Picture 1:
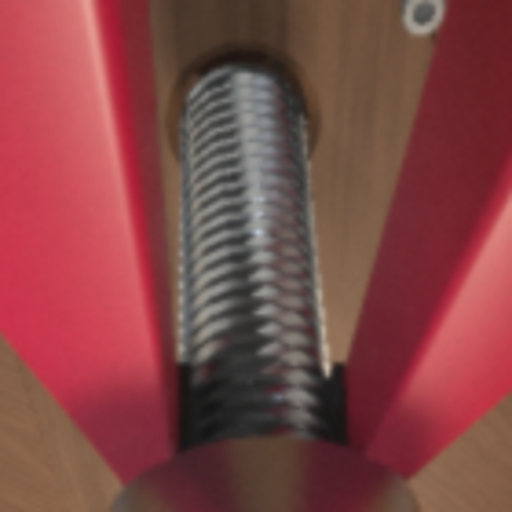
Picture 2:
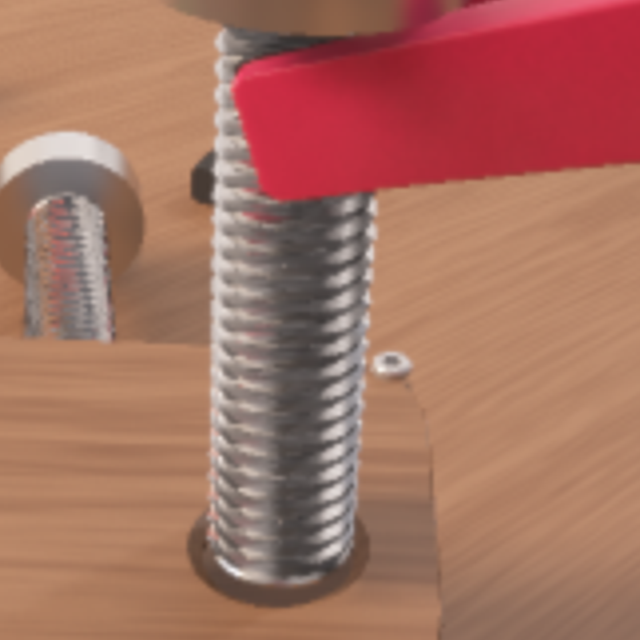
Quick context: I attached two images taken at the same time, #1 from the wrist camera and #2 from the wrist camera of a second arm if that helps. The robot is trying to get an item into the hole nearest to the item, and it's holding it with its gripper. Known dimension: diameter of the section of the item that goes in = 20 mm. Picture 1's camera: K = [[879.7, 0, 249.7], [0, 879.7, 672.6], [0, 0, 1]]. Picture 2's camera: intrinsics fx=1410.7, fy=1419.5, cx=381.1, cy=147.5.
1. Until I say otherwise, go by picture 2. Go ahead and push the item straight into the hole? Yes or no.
Yes. It's lined up and straight, so slide it straight in.
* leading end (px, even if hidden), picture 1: [242, 124]
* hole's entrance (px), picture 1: [243, 125]
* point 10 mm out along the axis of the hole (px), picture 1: [245, 166]
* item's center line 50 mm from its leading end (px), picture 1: [253, 356]
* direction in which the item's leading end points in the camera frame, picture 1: [-0.03, -0.90, 0.44]
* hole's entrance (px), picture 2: [279, 543]
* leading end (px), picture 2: [281, 541]
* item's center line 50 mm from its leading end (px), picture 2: [295, 215]
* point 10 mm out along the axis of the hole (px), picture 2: [281, 484]
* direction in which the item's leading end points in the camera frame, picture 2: [-0.06, 0.91, 0.42]
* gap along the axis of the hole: 0 mm
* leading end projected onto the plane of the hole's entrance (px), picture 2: [281, 542]
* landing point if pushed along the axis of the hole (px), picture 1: [242, 123]
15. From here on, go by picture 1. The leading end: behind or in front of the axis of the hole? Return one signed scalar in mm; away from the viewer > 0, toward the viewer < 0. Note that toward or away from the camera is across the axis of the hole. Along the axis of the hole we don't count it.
0
